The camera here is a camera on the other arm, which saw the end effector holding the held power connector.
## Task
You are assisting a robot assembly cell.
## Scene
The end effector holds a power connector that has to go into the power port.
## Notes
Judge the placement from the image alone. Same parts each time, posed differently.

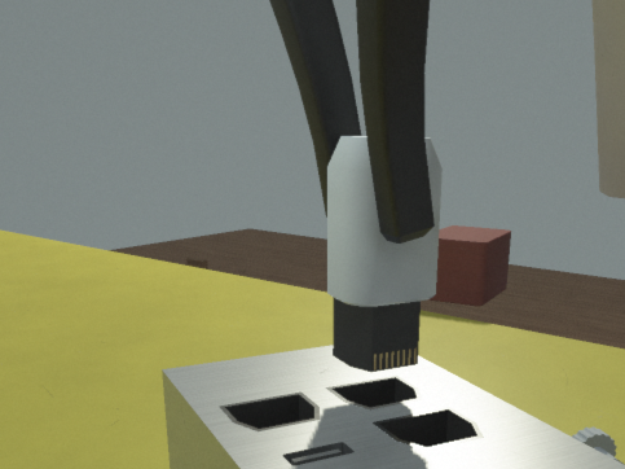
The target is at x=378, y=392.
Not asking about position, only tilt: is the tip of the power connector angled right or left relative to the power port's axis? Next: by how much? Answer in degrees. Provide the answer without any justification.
0.0°
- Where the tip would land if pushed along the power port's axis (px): x=378, y=392

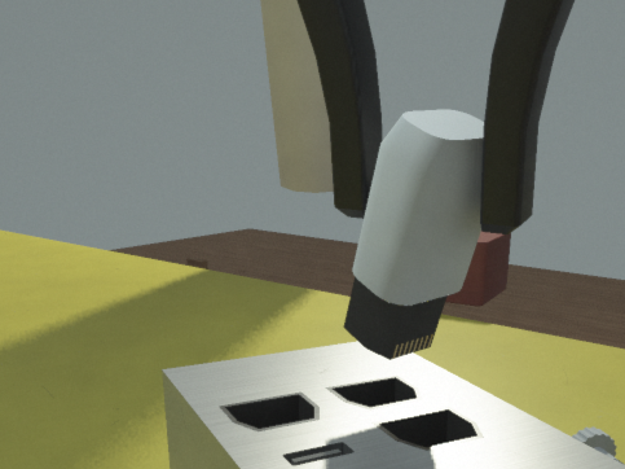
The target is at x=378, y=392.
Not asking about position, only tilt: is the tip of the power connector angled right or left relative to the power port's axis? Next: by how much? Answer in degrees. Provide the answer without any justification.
11.3° left
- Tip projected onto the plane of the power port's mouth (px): x=389, y=395

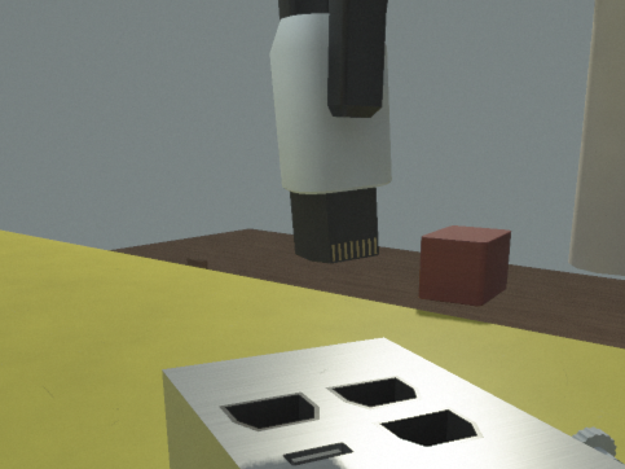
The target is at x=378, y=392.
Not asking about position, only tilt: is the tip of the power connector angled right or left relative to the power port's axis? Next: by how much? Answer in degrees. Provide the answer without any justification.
4.0° right
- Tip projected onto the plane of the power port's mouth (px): x=340, y=382

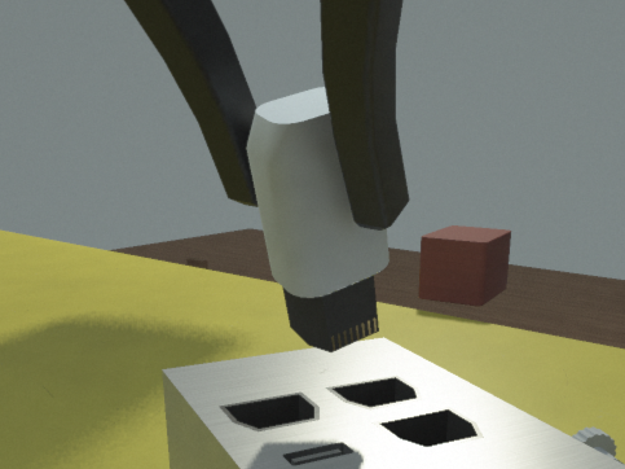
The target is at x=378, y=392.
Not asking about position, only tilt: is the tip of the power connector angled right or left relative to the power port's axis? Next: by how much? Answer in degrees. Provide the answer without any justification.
6.2° right
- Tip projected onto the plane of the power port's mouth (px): x=338, y=400

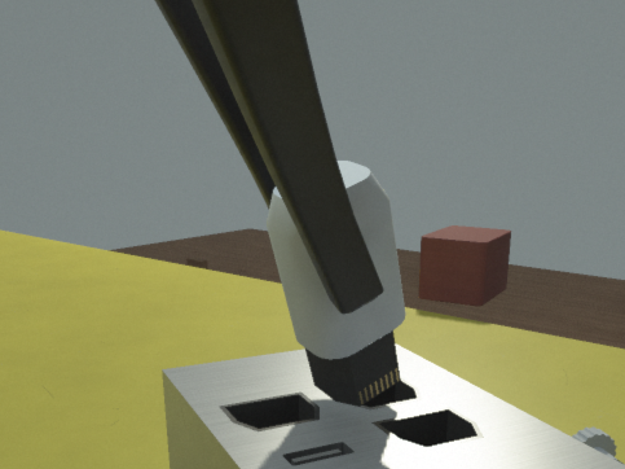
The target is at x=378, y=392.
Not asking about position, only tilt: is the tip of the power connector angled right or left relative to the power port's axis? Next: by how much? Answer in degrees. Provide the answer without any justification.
9.3° right
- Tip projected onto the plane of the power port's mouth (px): x=361, y=396

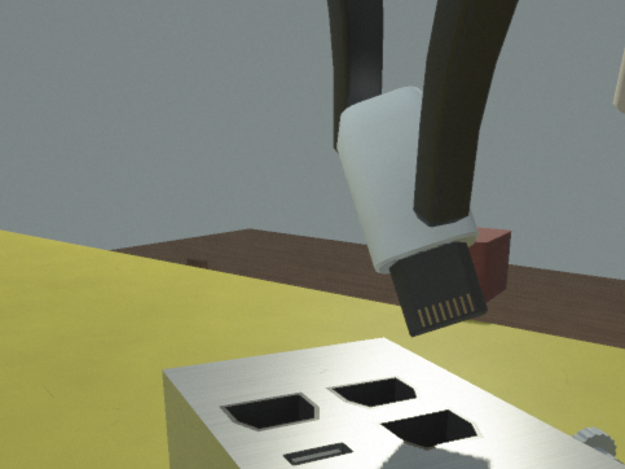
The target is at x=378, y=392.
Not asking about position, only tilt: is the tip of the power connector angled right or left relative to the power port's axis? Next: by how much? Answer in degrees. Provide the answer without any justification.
19.8° right
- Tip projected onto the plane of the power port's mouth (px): x=443, y=409

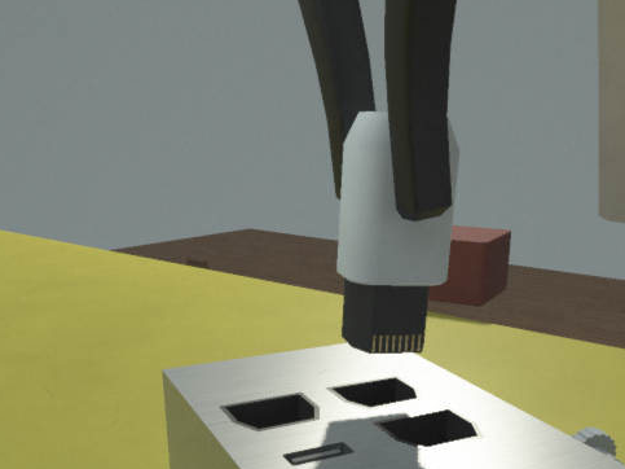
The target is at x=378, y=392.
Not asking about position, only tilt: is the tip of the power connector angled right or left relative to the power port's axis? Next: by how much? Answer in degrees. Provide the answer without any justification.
2.6° left
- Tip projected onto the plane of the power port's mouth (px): x=384, y=396

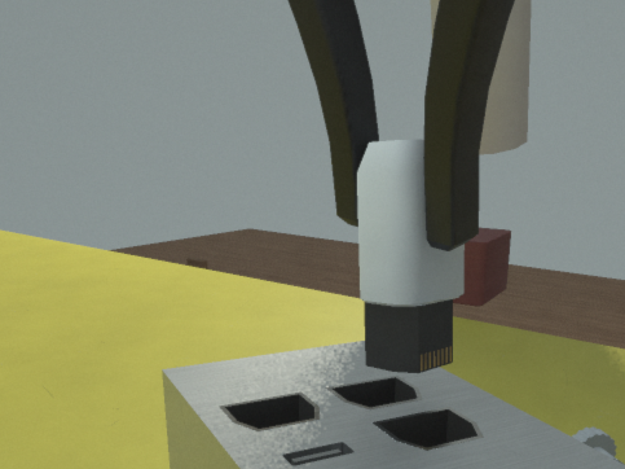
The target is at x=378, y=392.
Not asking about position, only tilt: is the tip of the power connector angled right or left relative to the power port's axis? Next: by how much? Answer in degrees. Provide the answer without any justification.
2.8° right
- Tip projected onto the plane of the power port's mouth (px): x=411, y=392
